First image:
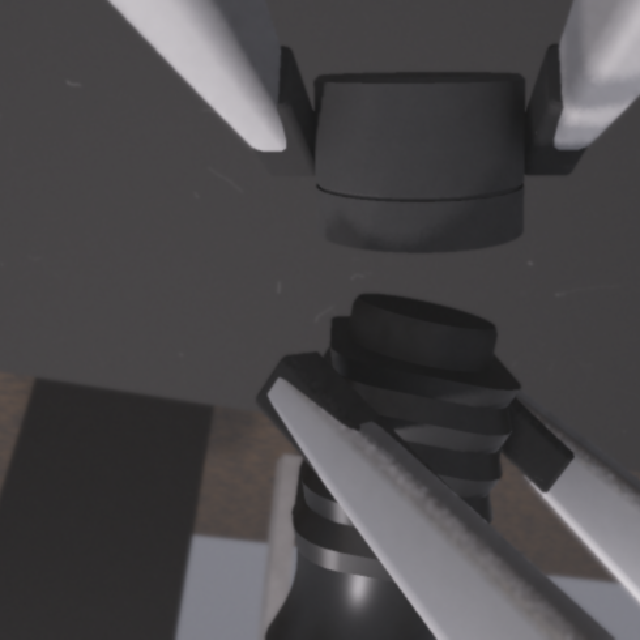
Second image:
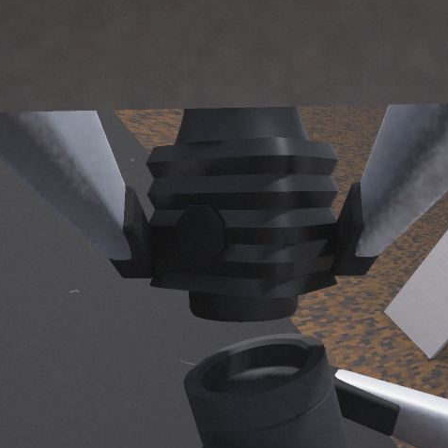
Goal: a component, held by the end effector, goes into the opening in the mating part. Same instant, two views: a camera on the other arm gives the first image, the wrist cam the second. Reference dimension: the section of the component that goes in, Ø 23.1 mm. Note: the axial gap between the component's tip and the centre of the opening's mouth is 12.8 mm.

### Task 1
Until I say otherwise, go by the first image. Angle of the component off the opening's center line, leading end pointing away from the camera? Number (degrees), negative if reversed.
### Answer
10
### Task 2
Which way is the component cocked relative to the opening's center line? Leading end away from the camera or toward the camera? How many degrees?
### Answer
10 deg away
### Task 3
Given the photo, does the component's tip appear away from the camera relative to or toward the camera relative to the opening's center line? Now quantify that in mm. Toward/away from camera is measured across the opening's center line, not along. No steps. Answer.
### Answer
1.9 mm toward
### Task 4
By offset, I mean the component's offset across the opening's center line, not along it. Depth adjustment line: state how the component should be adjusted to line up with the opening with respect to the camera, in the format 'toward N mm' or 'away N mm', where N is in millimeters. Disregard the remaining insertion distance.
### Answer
away 1.9 mm
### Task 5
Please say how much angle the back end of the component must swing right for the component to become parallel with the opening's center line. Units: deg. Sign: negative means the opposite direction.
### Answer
12
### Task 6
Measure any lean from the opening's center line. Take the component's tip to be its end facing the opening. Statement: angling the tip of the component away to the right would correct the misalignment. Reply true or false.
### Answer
false
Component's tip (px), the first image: (426, 310)
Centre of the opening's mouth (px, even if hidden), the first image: (419, 228)
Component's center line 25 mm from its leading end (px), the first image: (393, 467)
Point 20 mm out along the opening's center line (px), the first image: (420, 350)
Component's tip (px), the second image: (243, 311)
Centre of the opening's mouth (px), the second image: (253, 363)
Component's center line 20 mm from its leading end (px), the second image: (242, 217)
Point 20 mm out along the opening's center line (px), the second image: (229, 279)
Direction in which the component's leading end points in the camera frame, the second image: [0.02, 0.99, 0.13]
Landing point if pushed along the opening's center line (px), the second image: (258, 365)
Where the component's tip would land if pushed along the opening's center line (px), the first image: (426, 230)
